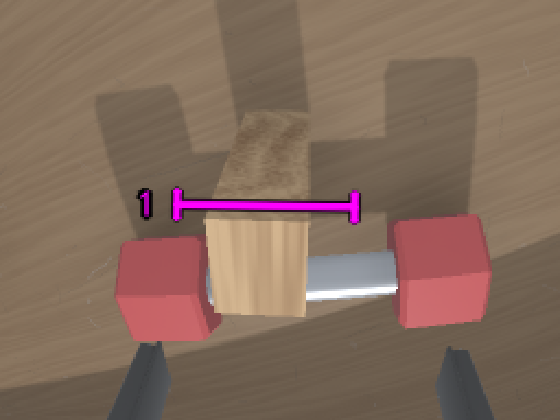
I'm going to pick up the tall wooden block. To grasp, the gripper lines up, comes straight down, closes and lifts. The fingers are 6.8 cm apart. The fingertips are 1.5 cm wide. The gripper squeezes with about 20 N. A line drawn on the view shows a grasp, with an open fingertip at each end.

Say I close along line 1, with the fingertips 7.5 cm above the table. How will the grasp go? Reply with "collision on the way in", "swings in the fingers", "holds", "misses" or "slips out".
holds
